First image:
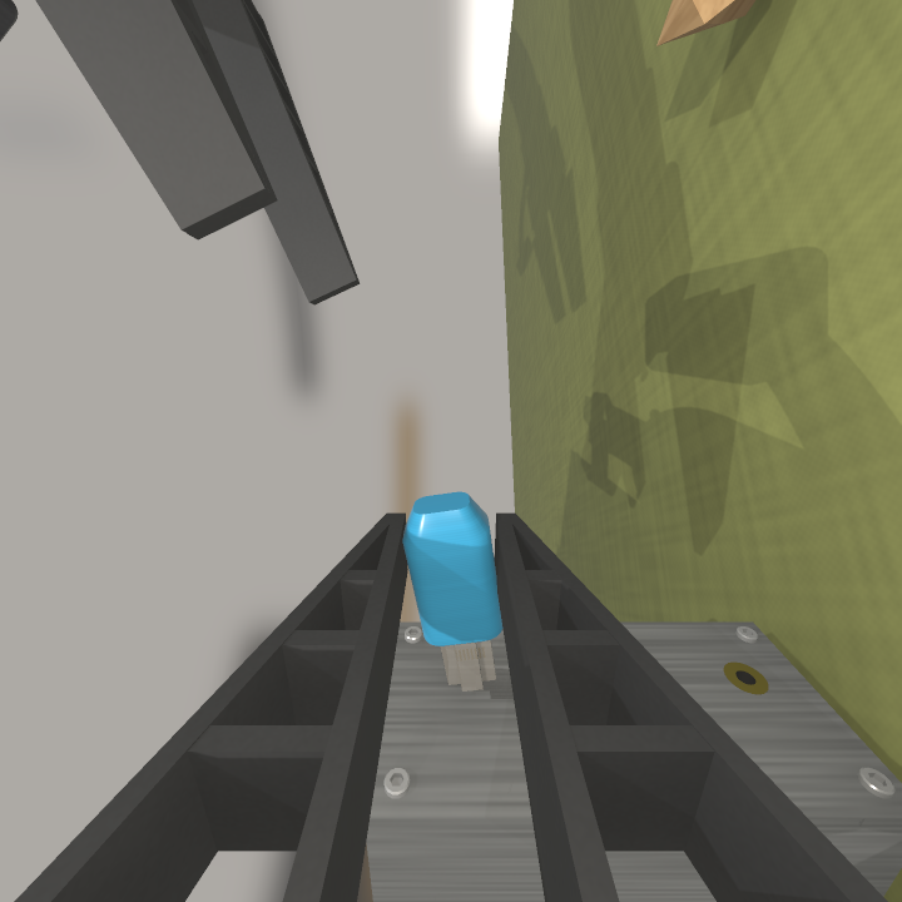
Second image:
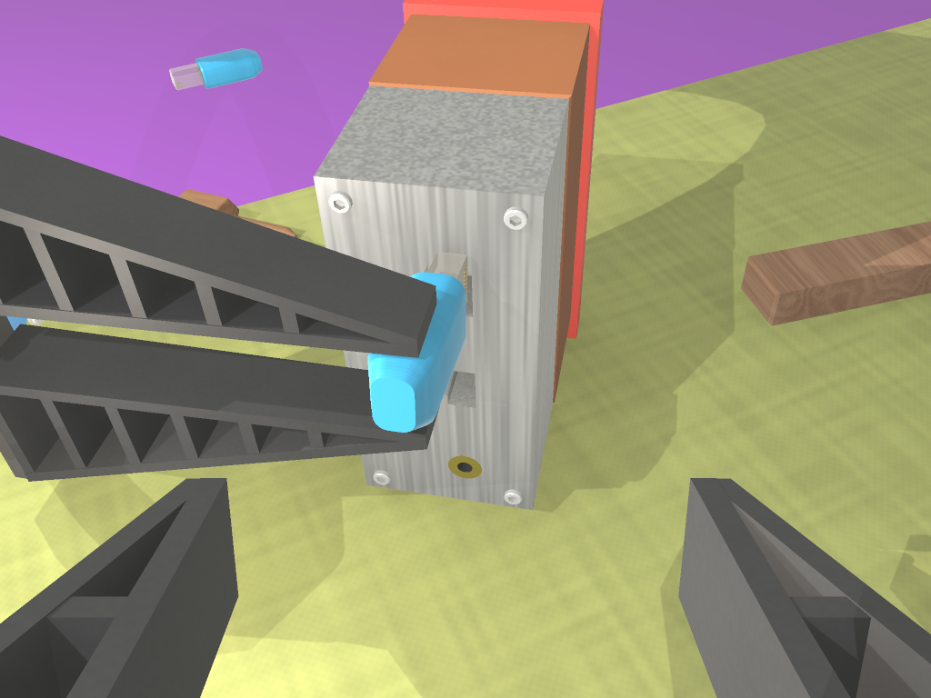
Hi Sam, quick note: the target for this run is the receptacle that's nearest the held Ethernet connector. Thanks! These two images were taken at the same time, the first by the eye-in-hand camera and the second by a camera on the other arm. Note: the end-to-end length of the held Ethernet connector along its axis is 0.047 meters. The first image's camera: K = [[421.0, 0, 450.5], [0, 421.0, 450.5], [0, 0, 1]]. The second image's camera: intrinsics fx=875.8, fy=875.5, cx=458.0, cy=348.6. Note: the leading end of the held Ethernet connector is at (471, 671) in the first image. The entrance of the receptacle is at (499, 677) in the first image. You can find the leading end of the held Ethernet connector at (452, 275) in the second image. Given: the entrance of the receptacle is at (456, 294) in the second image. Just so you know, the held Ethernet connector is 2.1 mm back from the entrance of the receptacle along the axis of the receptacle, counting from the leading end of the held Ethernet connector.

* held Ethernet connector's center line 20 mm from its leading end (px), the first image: (460, 607)
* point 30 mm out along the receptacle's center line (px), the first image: (505, 577)
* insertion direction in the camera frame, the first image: [0.00, 0.94, 0.35]
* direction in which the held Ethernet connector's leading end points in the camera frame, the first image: [0.15, 0.93, 0.35]
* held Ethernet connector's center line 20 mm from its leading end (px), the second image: (430, 323)
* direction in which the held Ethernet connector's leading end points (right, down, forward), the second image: [0.22, -0.55, 0.81]
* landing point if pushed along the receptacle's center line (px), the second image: (454, 270)
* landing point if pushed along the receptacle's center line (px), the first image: (471, 678)

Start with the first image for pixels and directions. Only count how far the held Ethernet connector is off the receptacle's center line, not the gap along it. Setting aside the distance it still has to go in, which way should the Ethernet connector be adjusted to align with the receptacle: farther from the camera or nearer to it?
Farther

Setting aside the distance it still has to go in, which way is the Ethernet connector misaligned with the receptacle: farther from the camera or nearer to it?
Nearer

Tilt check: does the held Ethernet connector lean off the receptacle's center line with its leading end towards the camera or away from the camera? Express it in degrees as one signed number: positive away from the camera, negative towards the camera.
1

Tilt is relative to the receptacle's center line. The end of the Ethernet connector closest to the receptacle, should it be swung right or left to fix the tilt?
It should be swung left.

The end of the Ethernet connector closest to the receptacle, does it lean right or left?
It leans right.

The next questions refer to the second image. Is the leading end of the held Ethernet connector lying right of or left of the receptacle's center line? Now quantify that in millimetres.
2.2 mm left

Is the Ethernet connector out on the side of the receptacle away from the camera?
No
